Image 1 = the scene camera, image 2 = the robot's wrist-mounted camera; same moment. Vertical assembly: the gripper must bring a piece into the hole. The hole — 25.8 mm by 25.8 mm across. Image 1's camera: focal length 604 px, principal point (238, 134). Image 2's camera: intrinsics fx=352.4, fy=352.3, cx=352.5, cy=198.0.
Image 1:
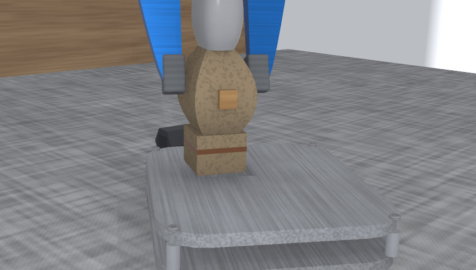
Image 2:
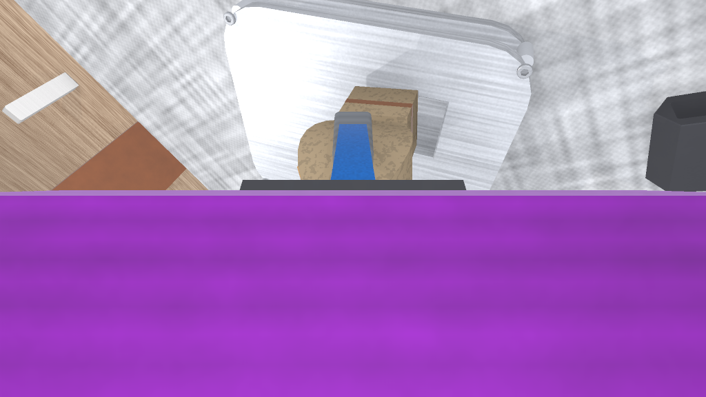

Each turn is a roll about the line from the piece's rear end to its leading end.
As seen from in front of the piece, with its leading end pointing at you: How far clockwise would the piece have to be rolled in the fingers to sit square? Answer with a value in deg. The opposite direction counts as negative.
-7
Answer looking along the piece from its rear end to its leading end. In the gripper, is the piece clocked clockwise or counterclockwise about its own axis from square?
counterclockwise
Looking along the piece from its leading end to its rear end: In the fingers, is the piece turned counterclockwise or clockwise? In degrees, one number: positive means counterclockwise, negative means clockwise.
-7
